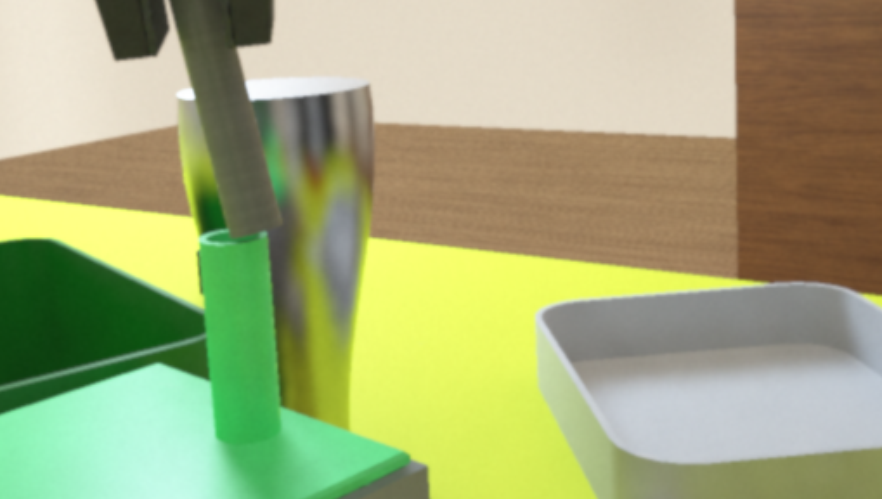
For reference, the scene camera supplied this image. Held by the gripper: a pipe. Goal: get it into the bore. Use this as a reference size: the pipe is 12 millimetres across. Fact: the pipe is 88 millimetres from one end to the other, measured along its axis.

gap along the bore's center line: 0.0018 m
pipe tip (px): (256, 230)
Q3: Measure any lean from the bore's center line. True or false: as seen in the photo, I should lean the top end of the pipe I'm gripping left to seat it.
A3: False
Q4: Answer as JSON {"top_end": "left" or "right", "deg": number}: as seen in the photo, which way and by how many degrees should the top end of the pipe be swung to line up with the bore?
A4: {"top_end": "right", "deg": 10}
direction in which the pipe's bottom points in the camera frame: [0.24, 0.97, 0.07]
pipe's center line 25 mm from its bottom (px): (228, 122)
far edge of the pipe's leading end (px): (256, 228)
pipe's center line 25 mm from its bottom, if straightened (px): (247, 120)
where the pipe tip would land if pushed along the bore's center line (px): (257, 238)
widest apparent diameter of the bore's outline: 55 px
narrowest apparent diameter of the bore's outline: 12 px
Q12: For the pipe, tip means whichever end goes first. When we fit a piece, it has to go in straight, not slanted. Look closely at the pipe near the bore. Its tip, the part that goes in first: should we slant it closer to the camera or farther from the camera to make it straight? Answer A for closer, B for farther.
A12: B
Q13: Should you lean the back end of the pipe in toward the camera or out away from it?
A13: toward
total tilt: 12 deg
